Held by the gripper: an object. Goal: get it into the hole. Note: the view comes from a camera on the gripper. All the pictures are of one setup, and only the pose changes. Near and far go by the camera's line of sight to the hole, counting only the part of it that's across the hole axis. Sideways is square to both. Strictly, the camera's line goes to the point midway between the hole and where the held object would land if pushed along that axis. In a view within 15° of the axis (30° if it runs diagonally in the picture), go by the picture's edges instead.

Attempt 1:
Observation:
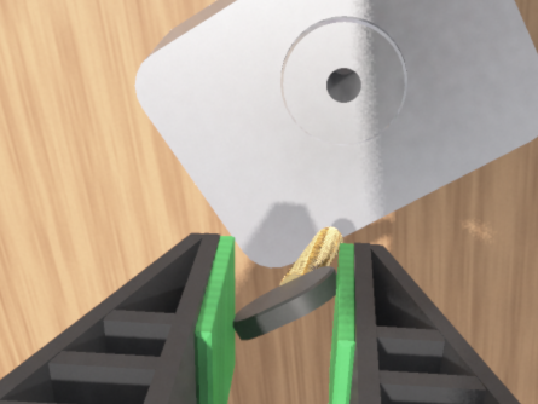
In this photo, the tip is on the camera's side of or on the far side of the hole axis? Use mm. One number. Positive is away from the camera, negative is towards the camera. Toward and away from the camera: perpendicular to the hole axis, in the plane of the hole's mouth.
19.4
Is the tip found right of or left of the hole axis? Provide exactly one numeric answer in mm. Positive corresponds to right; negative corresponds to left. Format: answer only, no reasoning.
-1.5
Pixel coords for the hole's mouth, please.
(343, 85)
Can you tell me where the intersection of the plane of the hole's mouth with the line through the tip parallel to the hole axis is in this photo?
(330, 210)
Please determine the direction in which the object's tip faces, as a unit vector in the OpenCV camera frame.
[0.20, -0.36, 0.91]

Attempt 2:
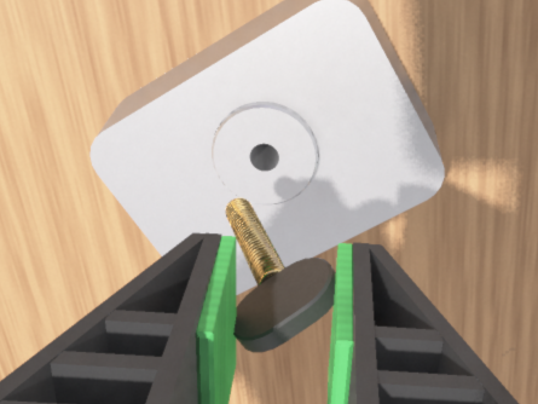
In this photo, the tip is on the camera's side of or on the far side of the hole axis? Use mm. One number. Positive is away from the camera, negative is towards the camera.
-2.5
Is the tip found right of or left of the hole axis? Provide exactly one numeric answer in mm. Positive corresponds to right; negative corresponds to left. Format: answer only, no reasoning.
-2.0
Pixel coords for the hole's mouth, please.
(264, 157)
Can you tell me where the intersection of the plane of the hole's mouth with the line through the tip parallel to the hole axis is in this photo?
(255, 141)
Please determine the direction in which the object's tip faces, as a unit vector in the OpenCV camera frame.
[-0.28, -0.51, 0.81]

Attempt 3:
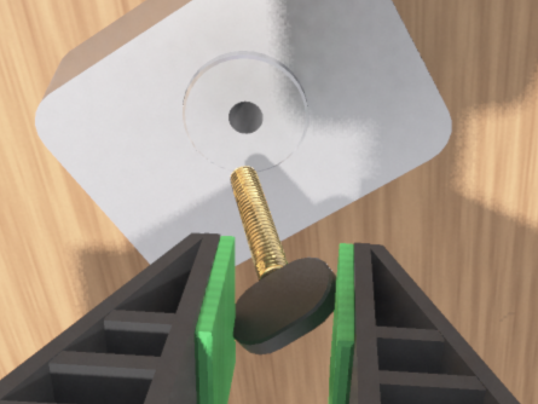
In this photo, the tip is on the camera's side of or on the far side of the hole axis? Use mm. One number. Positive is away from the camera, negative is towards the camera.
4.2
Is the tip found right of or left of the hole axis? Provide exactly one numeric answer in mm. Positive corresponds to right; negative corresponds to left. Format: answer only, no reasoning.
-0.4
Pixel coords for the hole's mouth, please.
(245, 117)
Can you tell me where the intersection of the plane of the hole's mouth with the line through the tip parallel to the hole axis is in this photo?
(243, 144)
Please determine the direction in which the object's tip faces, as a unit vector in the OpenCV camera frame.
[-0.24, -0.67, 0.71]

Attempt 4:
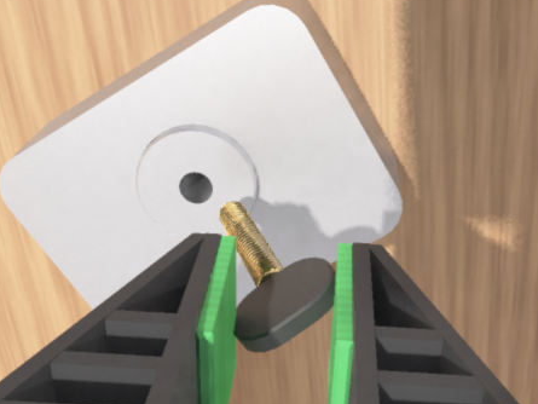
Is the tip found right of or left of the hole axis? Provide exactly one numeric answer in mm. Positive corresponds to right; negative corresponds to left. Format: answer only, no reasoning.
6.0
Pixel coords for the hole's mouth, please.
(196, 188)
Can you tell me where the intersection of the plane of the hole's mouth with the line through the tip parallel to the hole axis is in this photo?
(237, 193)
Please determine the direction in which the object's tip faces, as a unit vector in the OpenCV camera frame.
[-0.32, -0.49, 0.81]

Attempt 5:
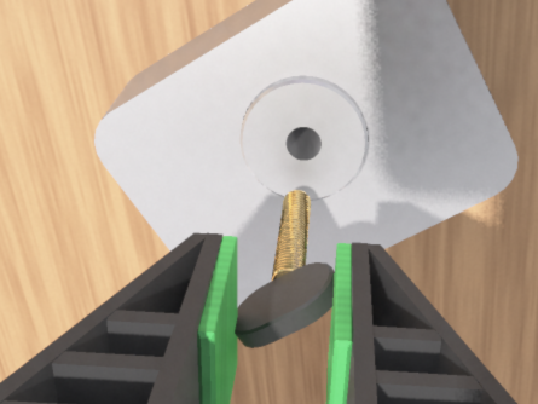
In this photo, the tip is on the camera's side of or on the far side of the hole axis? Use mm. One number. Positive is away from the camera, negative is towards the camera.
7.0
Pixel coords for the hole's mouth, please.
(303, 143)
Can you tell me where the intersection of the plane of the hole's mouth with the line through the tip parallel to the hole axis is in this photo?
(298, 188)
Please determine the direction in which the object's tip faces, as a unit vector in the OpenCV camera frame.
[0.02, -0.55, 0.83]
